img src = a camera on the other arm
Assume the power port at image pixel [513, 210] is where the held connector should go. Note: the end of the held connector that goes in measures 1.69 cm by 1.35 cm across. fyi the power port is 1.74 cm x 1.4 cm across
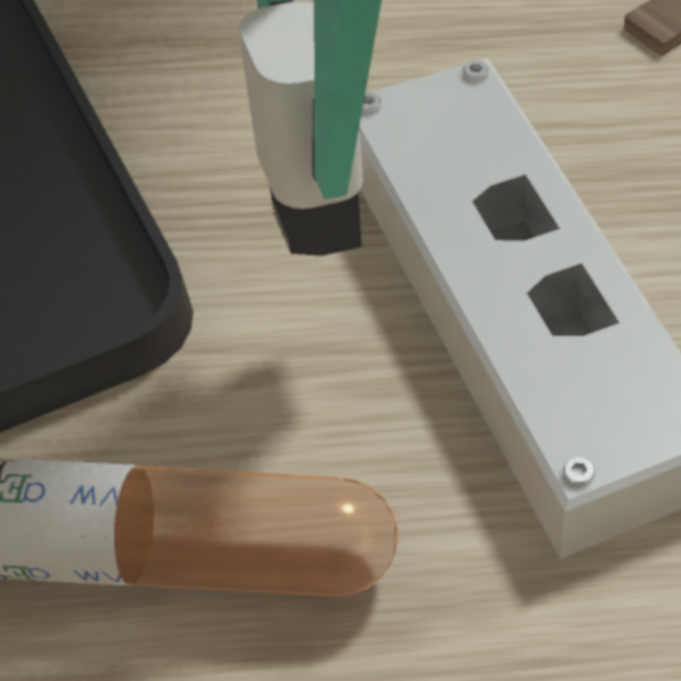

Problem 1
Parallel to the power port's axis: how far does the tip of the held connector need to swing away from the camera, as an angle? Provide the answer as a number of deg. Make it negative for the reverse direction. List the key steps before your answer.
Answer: If it were straight, the held connector would be seen about 43° from end-on
It's seen about 47° from end-on
Its top leans 47 - 43 = 4° farther from the camera, so its tip points closer to the camera
Final answer: 4
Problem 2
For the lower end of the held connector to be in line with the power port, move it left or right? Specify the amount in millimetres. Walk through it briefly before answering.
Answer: Tip at (315, 226), power port at (513, 210)
Gap along the axis ≈ 12.6 mm
Pushed straight in, it lands at (323, 269)
Its miss has a component of 193.8 px left
Scale that way ≈ 4.8 px/mm
Offset = 193.8 / 4.8 = 40.4 mm
Final answer: Right, 40.4 mm
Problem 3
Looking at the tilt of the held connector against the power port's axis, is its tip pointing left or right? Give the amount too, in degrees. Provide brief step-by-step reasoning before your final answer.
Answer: Tip at (315, 226)
30 mm back along its center line: (301, 99)
If it were straight, that would be at (293, 107)
The difference has a component of 8.7 px right
At about 5.77 px/mm, that's 8.7 / 5.77 = 1.5 mm
Its top leans asin(1.5 / 30) = 3° that way, so its tip points left
Final answer: Left, 3°
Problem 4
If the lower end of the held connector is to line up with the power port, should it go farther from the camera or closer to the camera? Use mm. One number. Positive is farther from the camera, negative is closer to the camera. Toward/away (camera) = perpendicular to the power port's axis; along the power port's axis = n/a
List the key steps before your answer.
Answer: Tip at (315, 226), power port at (513, 210)
Gap along the axis ≈ 12.6 mm
Pushed straight in, it lands at (323, 269)
Its miss has a component of 47.4 px closer to the camera
Scale that way ≈ 3.62 px/mm
Offset = 47.4 / 3.62 = 13.1 mm
Final answer: 13.1
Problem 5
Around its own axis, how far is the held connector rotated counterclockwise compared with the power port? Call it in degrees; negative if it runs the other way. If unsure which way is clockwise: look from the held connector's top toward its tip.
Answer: -3
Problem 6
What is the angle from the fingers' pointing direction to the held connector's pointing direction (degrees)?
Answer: 6°
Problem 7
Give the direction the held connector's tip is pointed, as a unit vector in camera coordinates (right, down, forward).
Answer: [-0.08, 0.56, 0.82]
